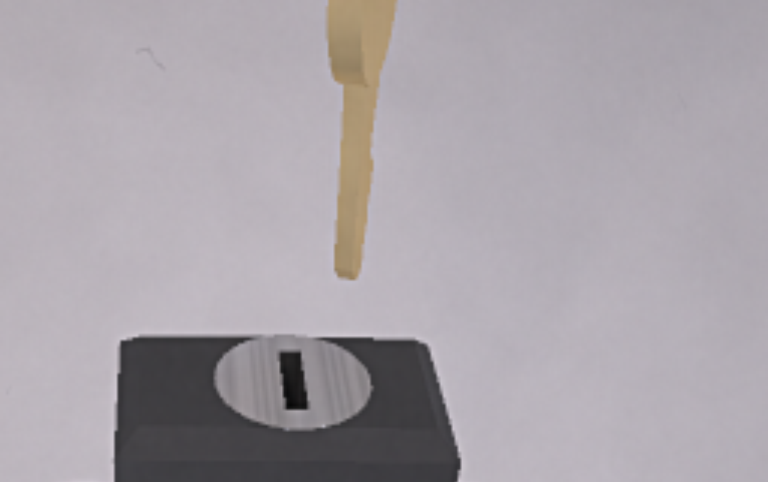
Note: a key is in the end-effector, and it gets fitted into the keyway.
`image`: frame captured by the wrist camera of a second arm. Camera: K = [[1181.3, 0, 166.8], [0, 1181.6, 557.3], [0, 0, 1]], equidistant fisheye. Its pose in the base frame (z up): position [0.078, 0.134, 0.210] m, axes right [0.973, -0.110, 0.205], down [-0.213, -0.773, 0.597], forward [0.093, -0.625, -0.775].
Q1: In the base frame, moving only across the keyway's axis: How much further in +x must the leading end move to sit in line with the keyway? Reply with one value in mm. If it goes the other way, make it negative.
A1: -8.9

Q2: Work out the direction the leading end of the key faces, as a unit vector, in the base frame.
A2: [-0.05, -0.99, -0.13]

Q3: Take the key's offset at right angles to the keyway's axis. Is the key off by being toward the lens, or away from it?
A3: Away from the lens, 12.7 mm.

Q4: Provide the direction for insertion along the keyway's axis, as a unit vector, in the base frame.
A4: [-0.08, -0.99, -0.13]

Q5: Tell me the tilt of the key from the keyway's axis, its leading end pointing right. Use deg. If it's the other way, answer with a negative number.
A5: 2

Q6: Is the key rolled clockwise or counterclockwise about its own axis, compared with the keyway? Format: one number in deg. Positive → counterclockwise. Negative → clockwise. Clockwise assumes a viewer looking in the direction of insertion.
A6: -18

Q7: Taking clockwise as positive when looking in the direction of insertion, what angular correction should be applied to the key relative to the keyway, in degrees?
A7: -18°
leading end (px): [350, 272]
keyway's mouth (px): [293, 379]
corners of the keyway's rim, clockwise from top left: [277, 351], [300, 351], [309, 410], [285, 410]
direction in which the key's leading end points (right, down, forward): [0.03, 0.70, 0.71]
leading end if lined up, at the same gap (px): [296, 338]
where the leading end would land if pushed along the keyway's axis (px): [345, 312]
